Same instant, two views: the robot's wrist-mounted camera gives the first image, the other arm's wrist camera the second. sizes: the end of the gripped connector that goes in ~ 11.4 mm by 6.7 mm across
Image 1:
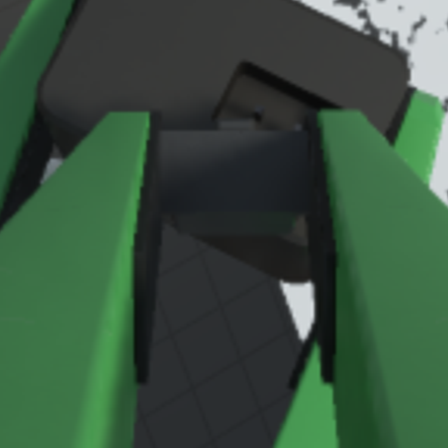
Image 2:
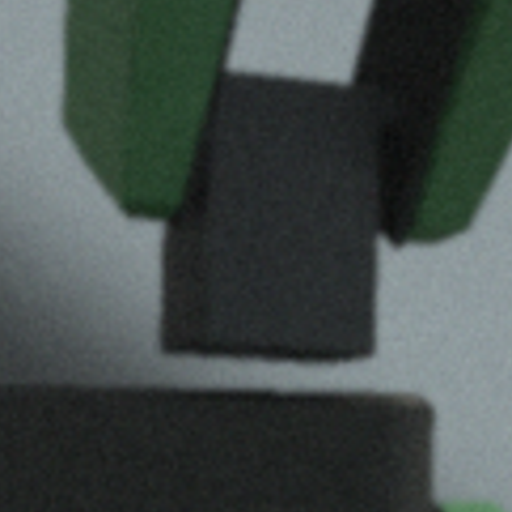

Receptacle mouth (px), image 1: (278, 115)
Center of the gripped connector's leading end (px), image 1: (234, 199)
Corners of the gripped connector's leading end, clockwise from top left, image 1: (174, 165), (294, 164), (294, 234), (174, 234)
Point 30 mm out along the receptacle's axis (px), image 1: (287, 39)
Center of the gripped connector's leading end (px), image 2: (266, 356)
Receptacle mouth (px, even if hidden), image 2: (271, 401)
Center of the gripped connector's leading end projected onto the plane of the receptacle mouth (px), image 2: (266, 389)
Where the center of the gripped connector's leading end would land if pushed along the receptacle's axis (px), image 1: (234, 202)
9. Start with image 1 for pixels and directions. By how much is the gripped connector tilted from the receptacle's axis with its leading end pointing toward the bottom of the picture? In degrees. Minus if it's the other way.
0
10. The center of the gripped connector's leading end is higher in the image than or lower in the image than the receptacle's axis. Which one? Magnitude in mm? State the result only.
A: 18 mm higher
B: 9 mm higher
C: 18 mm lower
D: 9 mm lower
D
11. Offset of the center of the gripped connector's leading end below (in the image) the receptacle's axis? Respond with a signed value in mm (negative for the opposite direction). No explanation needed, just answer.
9
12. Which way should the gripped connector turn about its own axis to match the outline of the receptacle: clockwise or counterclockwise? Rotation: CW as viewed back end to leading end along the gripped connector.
Clockwise
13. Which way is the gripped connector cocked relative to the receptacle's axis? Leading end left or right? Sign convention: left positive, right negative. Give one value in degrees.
0
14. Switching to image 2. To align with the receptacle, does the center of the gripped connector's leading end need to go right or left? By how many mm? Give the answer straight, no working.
0 mm
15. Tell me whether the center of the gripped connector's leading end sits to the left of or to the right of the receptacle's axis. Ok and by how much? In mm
0 mm
